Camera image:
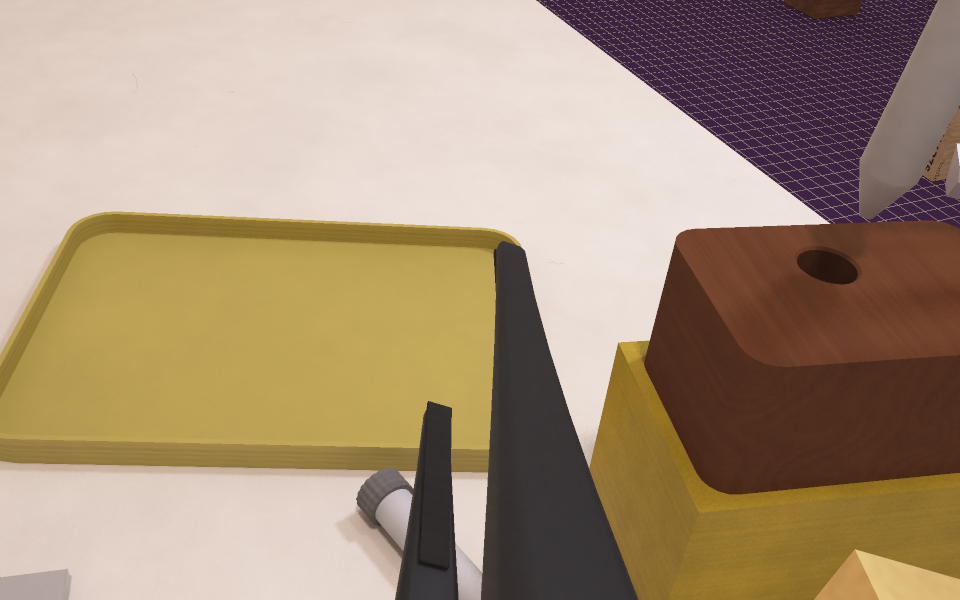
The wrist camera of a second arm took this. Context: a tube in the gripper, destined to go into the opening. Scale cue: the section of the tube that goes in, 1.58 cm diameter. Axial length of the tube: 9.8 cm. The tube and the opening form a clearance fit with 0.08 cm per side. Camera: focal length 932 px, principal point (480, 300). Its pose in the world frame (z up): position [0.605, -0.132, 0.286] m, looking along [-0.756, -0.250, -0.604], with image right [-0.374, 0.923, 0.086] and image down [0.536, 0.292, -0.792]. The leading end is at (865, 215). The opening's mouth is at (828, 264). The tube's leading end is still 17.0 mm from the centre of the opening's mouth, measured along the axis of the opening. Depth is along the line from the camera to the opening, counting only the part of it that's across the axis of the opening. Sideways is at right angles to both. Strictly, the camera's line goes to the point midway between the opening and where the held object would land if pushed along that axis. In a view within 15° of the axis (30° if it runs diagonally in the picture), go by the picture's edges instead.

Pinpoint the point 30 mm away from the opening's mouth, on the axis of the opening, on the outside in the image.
(862, 173)

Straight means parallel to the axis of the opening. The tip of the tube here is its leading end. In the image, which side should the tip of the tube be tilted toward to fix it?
Right

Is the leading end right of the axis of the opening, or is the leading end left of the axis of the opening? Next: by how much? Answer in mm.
Right, 5 mm

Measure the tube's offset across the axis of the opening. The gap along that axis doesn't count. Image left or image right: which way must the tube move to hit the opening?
Image left

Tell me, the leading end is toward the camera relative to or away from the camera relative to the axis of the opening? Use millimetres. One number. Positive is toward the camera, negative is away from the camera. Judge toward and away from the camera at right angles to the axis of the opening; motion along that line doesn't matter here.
-3

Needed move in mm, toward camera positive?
3 mm

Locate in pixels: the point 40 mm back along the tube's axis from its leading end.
(934, 82)

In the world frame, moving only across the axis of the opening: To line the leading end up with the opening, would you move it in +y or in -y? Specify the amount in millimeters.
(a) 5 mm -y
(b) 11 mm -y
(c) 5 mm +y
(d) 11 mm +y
a

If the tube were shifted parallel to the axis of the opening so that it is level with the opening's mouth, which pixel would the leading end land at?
(845, 265)

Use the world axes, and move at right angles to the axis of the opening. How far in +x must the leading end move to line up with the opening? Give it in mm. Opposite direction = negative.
2

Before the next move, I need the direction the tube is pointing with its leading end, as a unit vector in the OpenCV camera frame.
[-0.19, 0.79, 0.58]

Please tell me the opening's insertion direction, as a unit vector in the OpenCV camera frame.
[-0.09, 0.79, 0.60]

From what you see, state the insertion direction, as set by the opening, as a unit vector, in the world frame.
[0.00, 0.00, -1.00]

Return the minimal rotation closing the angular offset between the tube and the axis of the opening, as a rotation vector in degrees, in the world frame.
[5, 3, 0]

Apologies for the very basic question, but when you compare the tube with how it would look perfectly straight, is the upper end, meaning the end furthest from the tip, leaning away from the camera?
Yes

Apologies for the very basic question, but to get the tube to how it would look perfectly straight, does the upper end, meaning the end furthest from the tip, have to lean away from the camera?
No

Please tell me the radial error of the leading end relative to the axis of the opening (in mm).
5 mm
